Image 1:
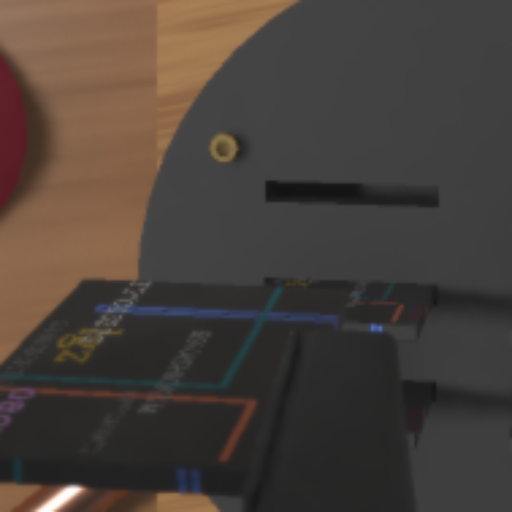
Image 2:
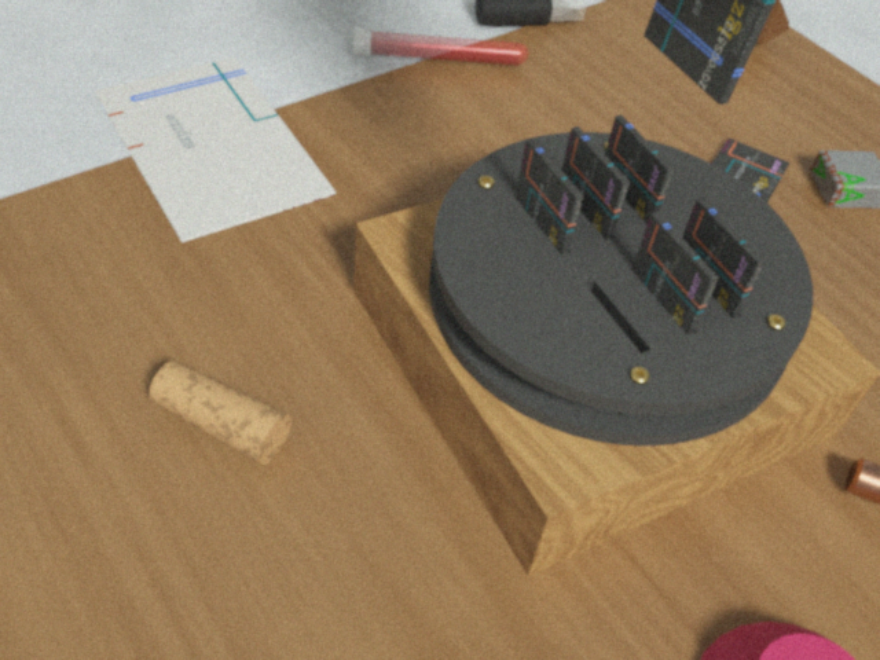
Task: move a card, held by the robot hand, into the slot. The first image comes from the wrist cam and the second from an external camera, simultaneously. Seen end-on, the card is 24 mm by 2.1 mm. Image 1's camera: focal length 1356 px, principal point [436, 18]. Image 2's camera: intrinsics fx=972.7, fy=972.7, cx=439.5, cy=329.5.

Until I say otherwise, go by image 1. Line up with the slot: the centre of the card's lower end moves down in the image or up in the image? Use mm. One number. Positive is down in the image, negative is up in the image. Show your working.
Leading end at [215, 294], slot at [350, 194]
Gap along the axis ≈ 71.9 mm
Pushed straight in, it lands at [352, 163]
Its miss has a component of 30.1 px up in the image
Scale that way ≈ 6.96 px/mm
Offset = 30.1 / 6.96 = 4.3 mm
Final answer: +4.3
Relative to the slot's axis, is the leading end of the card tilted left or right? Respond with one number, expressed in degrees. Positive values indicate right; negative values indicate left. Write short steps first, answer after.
Leading end at [215, 294]
30 mm back along its center line: [99, 460]
If it were straight, that would be at [95, 409]
The difference has a component of 2.8 px right
At about 14.38 px/mm, that's 2.8 / 14.38 = 0.2 mm
Its rear end leans asin(0.2 / 30) = 0° that way
Final answer: 0
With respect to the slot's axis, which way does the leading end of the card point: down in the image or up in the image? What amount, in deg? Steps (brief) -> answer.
Leading end at [215, 294]
30 mm back along its center line: [99, 460]
If it were straight, that would be at [95, 409]
The difference has a component of 52.3 px down in the image
At about 14.5 px/mm, that's 52.3 / 14.5 = 3.6 mm
Its rear end leans asin(3.6 / 30) = 7° that way, so its leading end points up in the image
Final answer: Up, 7°
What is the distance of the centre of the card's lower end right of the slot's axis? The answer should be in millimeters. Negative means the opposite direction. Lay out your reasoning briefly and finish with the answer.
Leading end at [215, 294], slot at [350, 194]
Gap along the axis ≈ 71.9 mm
Pushed straight in, it lands at [352, 163]
Its miss has a component of 1.9 px right
Scale that way ≈ 6.96 px/mm
Offset = 1.9 / 6.96 = 0.3 mm
Final answer: +0.3
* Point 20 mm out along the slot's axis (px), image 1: [324, 222]
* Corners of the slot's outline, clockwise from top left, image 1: [264, 180], [438, 186], [438, 207], [264, 201]
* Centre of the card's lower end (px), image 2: [683, 69]
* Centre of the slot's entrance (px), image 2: [616, 315]
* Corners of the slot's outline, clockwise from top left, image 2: [584, 283], [594, 280], [651, 349], [641, 353]
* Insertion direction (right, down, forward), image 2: [-0.09, 0.65, 0.75]
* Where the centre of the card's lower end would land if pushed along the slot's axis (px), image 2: [601, 320]
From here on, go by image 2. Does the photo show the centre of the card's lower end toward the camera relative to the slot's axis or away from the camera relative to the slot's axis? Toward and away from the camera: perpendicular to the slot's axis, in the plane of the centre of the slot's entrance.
Toward
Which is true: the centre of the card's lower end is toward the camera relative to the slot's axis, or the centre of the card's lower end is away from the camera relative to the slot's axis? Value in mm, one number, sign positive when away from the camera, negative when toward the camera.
-3.0
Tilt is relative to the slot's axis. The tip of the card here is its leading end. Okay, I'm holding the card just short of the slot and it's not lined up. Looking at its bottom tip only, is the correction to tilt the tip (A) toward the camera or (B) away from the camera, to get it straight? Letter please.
B
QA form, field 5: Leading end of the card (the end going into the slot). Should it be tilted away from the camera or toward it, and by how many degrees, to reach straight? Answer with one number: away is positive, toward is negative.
5°
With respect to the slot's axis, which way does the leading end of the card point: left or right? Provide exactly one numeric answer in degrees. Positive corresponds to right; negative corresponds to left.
-4
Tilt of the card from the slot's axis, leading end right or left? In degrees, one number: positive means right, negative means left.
-4
